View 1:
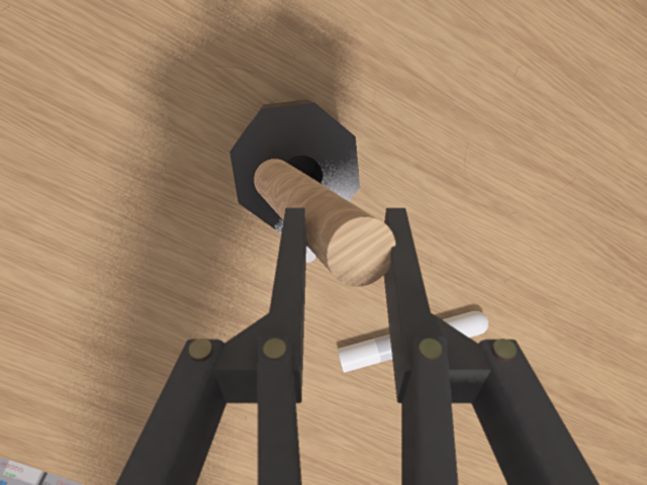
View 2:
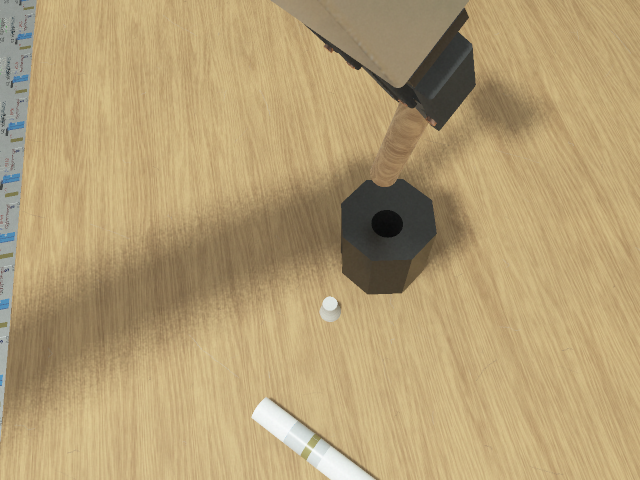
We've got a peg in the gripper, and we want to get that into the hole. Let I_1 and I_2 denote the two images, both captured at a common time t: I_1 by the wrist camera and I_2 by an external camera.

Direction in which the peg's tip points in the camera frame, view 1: [-0.29, -0.29, 0.91]
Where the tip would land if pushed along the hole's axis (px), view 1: (274, 165)
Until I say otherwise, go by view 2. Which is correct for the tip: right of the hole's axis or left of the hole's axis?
Left
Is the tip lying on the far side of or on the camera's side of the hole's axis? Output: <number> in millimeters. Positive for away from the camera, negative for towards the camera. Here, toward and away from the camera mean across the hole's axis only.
13.4
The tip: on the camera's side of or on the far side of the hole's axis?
Far side
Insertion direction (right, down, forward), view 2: [0.03, 0.45, 0.89]
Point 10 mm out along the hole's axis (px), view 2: (388, 216)
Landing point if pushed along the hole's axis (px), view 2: (379, 205)
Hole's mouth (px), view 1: (301, 176)
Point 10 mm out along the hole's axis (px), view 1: (302, 180)
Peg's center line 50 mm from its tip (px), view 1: (304, 204)
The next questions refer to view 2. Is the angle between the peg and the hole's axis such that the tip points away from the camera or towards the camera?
Away
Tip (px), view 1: (274, 179)
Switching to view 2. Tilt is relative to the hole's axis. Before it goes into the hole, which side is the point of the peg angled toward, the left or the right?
It's angled toward the left.
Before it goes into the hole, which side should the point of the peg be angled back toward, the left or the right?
It should be angled back toward the right.
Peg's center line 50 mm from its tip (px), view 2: (403, 134)
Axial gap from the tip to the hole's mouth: 39.3 mm
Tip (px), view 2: (383, 174)
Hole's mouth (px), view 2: (387, 223)
